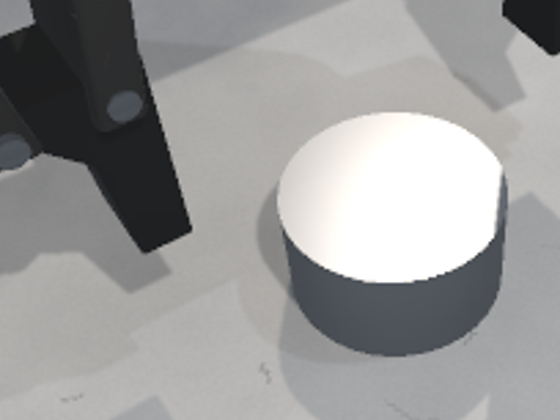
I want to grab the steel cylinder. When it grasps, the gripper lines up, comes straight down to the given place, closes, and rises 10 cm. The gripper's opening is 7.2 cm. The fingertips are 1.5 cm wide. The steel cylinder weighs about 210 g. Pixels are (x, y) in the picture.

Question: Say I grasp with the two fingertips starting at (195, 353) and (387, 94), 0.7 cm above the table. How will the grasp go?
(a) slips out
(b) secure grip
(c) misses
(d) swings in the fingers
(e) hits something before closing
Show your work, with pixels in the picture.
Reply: Way in: clear.
The fingers overlap it by 1.5 cm from their tips.
They meet a corner or a slope.
That's too steep for friction to hold.
Answer: a
